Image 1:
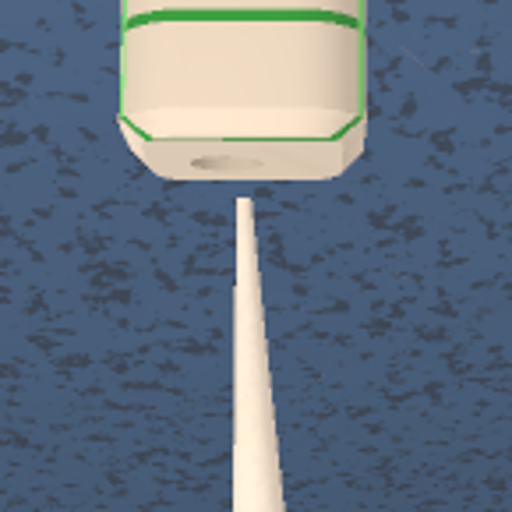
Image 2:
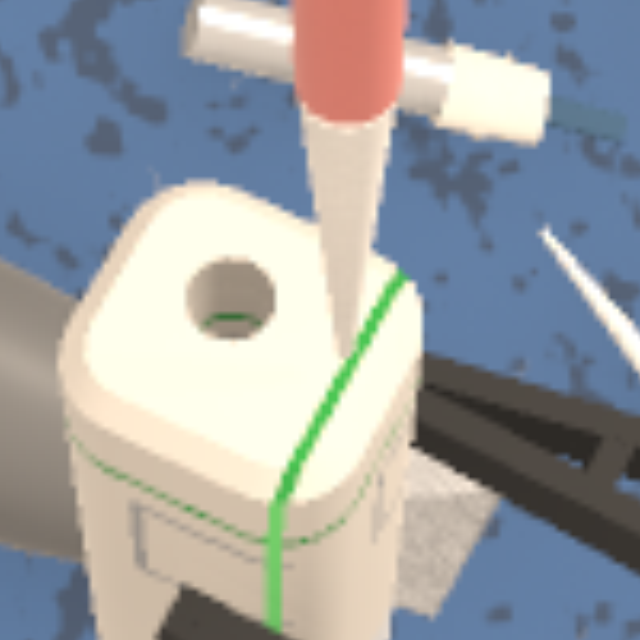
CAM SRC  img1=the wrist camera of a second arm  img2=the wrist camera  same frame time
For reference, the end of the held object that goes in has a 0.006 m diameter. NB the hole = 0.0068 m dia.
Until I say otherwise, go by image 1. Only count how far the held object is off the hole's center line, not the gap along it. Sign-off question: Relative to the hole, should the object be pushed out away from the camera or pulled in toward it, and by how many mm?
Out away from the camera, 10.4 mm

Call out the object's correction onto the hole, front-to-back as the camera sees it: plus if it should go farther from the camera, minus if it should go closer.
+10.4 mm

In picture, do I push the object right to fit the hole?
No

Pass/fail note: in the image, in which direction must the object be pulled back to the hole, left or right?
Left

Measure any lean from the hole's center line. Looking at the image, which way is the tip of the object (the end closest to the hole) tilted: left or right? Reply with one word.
left

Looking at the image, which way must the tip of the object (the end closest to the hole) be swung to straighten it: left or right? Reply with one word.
right

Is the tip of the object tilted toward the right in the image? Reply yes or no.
no
